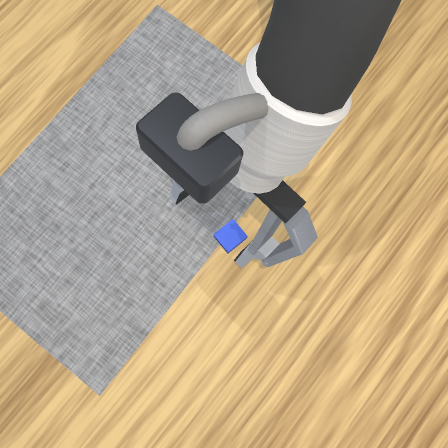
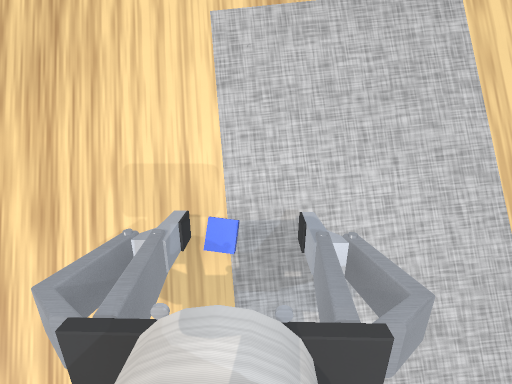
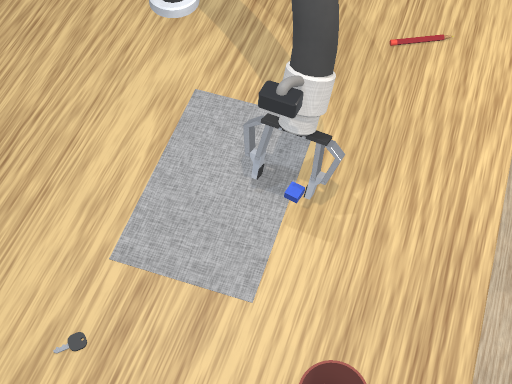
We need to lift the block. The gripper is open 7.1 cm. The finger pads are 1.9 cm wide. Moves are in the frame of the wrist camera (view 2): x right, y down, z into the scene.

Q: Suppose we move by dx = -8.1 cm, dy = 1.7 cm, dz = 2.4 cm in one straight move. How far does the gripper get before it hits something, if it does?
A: About 4.5 cm

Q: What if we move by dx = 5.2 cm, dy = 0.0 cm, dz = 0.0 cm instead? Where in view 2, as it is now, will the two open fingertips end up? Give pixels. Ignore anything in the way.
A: (269, 224) and (378, 225)

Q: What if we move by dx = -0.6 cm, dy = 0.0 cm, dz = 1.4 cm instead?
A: (186, 221) and (285, 222)
